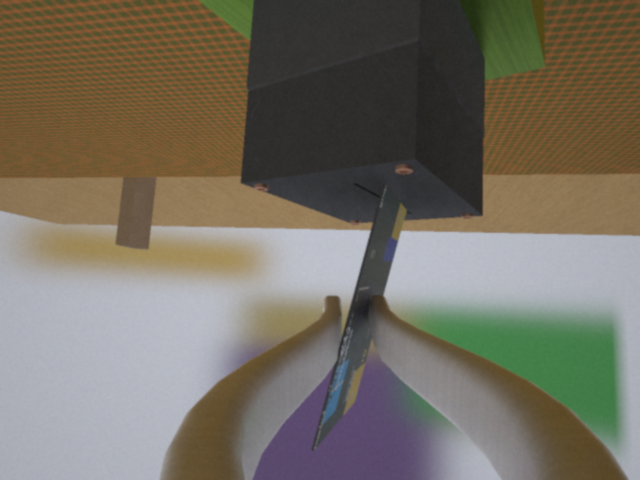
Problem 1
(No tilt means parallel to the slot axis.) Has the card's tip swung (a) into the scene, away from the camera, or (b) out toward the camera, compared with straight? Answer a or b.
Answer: b
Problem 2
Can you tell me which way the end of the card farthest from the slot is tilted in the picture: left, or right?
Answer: Left
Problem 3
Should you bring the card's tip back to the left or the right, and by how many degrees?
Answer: The left, 13°
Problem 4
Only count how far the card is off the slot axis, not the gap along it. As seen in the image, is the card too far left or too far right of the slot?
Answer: Too far right
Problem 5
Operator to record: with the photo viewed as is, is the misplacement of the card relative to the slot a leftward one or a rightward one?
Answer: Rightward
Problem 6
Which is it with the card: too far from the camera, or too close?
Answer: Too close to the camera, 11.9 mm.
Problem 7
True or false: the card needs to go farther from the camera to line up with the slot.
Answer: True
